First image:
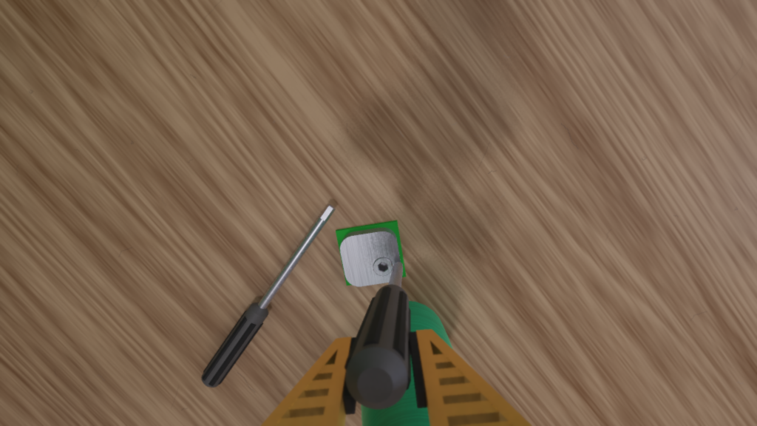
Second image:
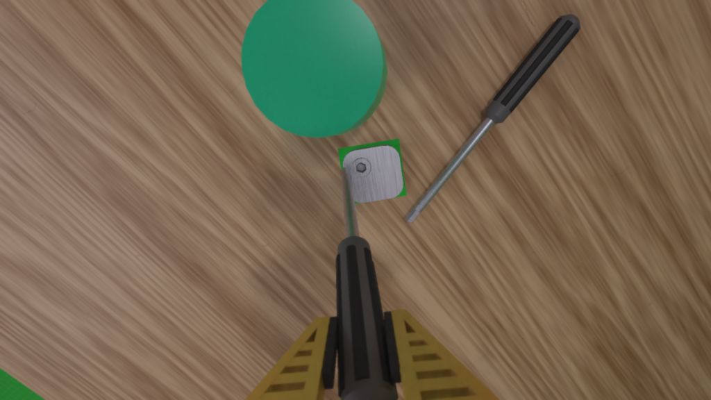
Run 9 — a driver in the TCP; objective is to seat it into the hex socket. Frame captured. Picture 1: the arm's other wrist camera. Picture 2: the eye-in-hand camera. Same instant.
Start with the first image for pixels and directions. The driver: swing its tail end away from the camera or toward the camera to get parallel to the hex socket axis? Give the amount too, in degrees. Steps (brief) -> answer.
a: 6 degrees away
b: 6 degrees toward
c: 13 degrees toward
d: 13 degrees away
Leading end at (398, 266)
50 mm back along its center line: (395, 282)
If it were straight, that would be at (402, 304)
The difference has a component of 21.2 px toward the camera
At about 1.88 px/mm, that's 21.2 / 1.88 = 11.3 mm
Its tail end leans asin(11.3 / 50) = 13° that way, so its leading end points away from the camera
Answer: d
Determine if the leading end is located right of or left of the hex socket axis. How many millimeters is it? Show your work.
Leading end at (398, 266), hex socket at (382, 267)
Gap along the axis ≈ 2.6 mm
Pushed straight in, it lands at (398, 264)
Its miss has a component of 15.6 px right
Scale that way ≈ 1.58 px/mm
Offset = 15.6 / 1.58 = 9.9 mm
Answer: Right, 9.9 mm
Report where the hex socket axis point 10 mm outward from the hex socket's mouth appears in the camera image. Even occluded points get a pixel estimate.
(382, 273)
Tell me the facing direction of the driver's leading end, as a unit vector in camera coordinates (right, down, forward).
[0.09, -0.01, 1.00]
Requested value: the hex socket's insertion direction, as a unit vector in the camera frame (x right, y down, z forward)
[0.01, -0.24, 0.97]
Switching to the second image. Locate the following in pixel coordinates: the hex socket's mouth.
(361, 167)
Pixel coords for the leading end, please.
(345, 171)
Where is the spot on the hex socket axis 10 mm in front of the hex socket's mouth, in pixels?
(361, 170)
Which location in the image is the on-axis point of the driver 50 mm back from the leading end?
(349, 208)
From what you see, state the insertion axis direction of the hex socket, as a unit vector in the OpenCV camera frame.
[0.01, -0.24, 0.97]
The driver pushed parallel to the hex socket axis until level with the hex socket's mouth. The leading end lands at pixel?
(346, 170)
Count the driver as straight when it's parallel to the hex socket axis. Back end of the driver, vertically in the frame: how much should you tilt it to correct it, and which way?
13°, up
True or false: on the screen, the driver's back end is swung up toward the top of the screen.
False
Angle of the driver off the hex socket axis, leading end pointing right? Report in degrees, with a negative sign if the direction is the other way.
-4
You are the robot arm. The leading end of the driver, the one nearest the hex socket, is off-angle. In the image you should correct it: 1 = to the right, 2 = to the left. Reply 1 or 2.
1
